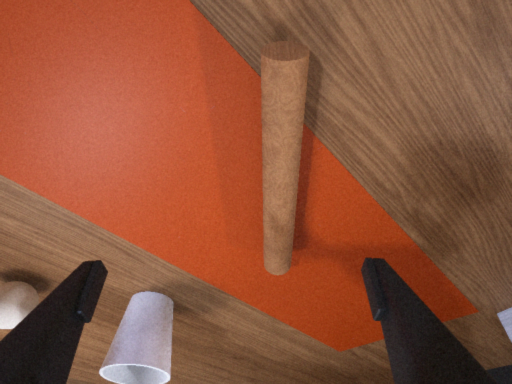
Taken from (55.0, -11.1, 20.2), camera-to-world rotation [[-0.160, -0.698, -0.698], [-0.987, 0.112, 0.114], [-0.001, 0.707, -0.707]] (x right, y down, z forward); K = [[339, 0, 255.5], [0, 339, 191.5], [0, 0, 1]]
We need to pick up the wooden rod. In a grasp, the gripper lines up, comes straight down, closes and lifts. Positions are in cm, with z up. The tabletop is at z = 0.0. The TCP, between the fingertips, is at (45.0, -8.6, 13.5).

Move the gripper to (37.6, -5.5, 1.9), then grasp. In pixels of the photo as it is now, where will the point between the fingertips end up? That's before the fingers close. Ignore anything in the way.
(219, 189)

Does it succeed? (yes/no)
no

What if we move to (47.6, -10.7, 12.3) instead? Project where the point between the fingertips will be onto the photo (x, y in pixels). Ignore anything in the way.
(283, 180)

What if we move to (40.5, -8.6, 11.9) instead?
(253, 286)

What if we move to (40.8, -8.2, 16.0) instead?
(241, 380)

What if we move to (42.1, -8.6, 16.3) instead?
(246, 376)

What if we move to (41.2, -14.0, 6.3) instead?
(346, 183)

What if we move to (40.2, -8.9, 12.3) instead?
(261, 296)
